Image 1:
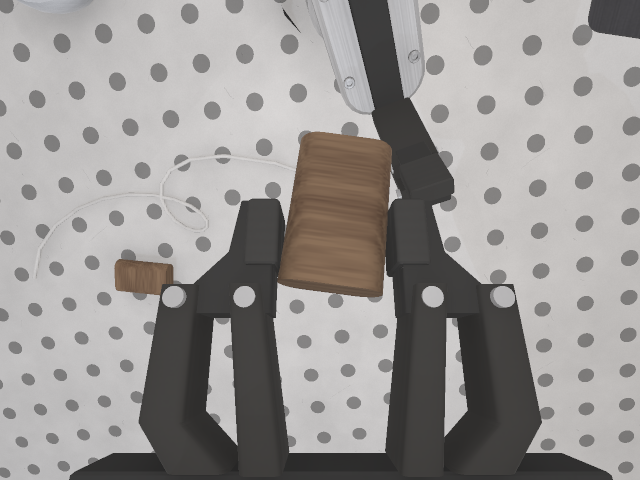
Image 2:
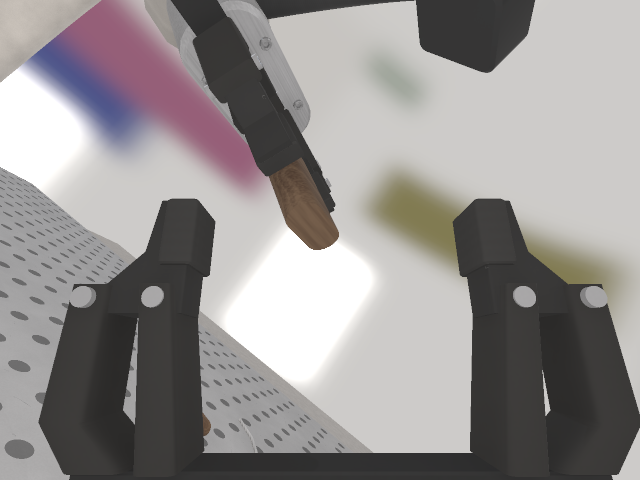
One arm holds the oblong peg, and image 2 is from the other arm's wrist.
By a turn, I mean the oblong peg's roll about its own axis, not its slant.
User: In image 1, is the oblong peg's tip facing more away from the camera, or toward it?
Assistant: Away
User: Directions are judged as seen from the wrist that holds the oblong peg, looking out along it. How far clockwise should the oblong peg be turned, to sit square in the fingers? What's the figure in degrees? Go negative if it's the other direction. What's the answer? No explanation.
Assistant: -3
